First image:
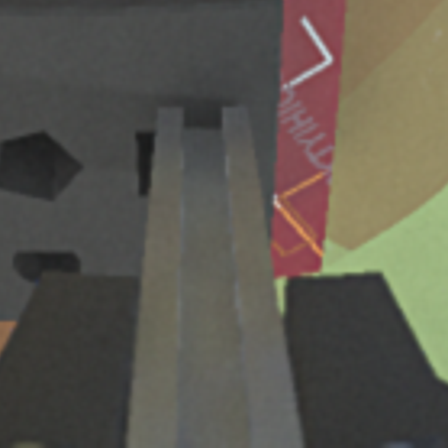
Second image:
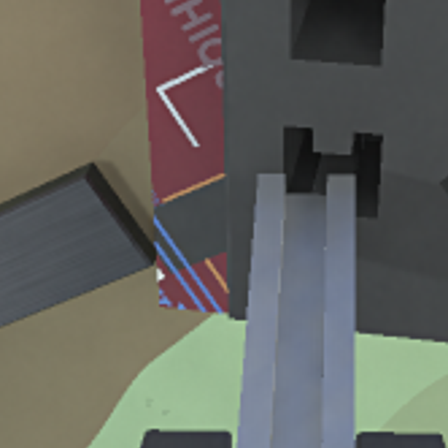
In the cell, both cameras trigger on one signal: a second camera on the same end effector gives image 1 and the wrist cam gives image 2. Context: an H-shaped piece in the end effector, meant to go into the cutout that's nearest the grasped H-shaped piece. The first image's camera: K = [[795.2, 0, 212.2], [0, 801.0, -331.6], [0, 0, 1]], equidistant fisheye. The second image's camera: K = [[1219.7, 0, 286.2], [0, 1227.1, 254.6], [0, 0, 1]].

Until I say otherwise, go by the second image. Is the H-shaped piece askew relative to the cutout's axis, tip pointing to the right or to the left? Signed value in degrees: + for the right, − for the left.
-8.6
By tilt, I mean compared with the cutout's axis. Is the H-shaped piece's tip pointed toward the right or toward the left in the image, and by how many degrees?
Toward the left, 8.6°
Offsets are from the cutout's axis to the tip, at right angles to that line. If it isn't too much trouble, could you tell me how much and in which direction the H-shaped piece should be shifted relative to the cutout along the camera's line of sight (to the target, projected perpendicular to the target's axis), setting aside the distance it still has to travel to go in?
5 mm toward the camera
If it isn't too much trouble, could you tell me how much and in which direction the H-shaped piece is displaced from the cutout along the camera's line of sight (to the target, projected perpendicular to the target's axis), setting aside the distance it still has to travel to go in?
5 mm away from the camera
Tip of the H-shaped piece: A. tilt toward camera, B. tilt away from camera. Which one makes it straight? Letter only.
B
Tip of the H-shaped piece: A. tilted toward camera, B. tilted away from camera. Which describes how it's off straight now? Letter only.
A
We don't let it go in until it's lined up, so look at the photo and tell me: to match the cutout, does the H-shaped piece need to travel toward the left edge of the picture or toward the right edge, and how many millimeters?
Toward the right edge, 2 mm
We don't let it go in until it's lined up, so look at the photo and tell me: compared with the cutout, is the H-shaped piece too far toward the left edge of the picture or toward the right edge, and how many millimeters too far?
Toward the left edge, 2 mm
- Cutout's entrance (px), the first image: [181, 162]
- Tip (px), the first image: [203, 144]
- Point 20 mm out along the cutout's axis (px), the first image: [200, 259]
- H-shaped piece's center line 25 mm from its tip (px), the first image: [206, 245]
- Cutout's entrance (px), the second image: [331, 173]
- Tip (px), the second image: [306, 209]
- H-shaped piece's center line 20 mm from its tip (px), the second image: [301, 329]
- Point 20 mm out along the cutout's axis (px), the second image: [308, 266]
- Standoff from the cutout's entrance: 2 mm
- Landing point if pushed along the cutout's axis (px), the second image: [308, 201]
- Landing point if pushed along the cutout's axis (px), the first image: [201, 136]
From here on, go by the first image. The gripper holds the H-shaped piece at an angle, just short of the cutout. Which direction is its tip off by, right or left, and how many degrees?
Right, 5.4 degrees
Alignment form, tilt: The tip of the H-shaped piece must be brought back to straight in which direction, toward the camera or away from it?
The tip must be brought back 10.9° toward the camera.
